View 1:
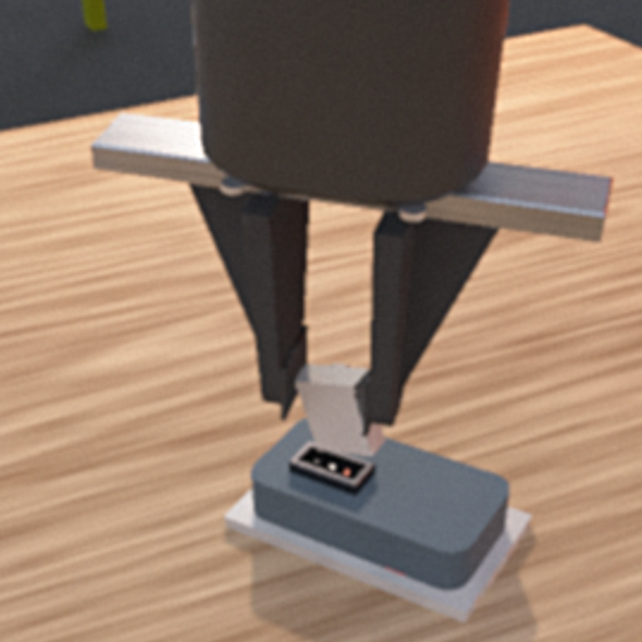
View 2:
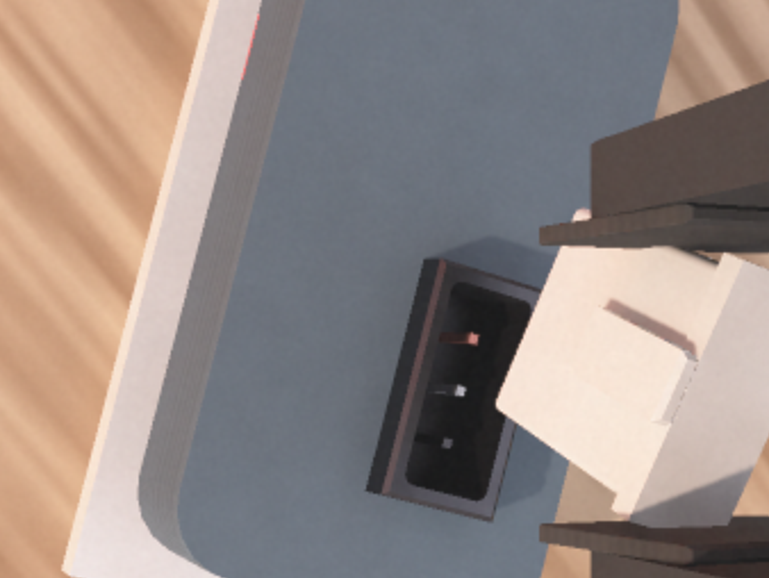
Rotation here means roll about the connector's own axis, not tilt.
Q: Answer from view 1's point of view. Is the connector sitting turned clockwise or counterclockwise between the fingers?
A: Clockwise
